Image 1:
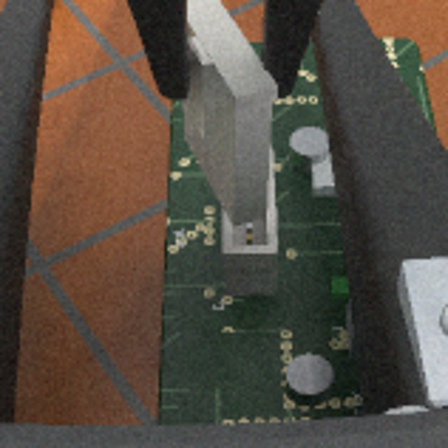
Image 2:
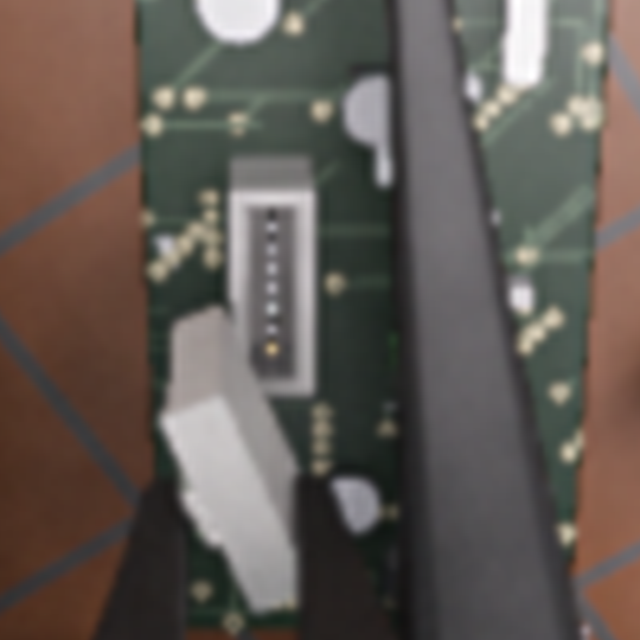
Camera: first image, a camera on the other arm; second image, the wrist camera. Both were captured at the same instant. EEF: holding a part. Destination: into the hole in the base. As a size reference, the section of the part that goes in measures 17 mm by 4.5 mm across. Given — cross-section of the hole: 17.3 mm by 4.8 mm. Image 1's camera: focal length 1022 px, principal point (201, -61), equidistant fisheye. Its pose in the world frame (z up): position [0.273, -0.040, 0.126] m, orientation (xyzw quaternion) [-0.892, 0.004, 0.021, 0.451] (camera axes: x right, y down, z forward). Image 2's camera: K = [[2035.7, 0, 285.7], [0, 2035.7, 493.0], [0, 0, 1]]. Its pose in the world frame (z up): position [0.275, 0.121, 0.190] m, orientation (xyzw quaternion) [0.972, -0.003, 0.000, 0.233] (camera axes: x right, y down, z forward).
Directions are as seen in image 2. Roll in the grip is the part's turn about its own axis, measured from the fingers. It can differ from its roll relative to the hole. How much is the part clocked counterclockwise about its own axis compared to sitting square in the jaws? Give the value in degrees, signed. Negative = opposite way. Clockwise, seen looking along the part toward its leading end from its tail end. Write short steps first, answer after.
Across its leading end, its midline runs from (213, 404) to (259, 386)
Square in the fingers, that would run from (211, 395) to (261, 394)
So it's rolled about 22° counterclockwise
Answer: 22

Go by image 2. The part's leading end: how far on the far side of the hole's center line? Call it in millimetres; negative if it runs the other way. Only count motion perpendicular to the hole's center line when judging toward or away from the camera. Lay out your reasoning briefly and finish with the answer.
Image 2: leading end at (236, 395), hole at (272, 294)
Image 1: leading end at (224, 177), hole at (248, 196)
Let g be the gap along the axis, d the offset away from image 2's camera, and s the offset to the right in image 2
s ≈ -3.0 mm
In image 2 it looks 9.0 mm out along the axis: 0.37 g + 0.93 d + 0.02 s = 9.0
In image 1 it looks 2.6 mm out along the axis: 0.63 g - 0.78 d - 0.02 s = 2.6
Solving: g = 10.8 mm, d = 5.5 mm
Answer: 5.5

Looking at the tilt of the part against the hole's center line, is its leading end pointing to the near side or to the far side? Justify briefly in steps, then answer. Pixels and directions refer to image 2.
If it were straight, the part would be seen about 24° from end-on
It's seen about 22° from end-on
Its tail end leans 24 - 22 = 2° to the near side, so its leading end points to the far side
Answer: Far side

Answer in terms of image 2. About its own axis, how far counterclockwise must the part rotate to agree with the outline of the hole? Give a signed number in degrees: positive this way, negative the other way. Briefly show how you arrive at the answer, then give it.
Across its leading end, its midline runs from (213, 404) to (259, 386)
Matched to the hole, that would run from (211, 395) to (261, 394)
So it's rolled about 22° counterclockwise
Answer: -22
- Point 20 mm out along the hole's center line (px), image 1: (247, 98)
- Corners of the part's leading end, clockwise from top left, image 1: (184, 139), (215, 130), (266, 217), (233, 228)
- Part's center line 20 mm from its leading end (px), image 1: (224, 63)
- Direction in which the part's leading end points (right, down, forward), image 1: [0.01, 0.82, 0.57]
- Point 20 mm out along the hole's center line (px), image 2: (271, 381)
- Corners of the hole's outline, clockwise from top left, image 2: (244, 205), (298, 205), (298, 380), (247, 380)
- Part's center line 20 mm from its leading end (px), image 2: (238, 489)
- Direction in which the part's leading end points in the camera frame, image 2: [-0.03, -0.42, 0.91]
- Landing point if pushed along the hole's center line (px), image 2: (238, 348)
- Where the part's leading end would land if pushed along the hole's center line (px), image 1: (226, 227)
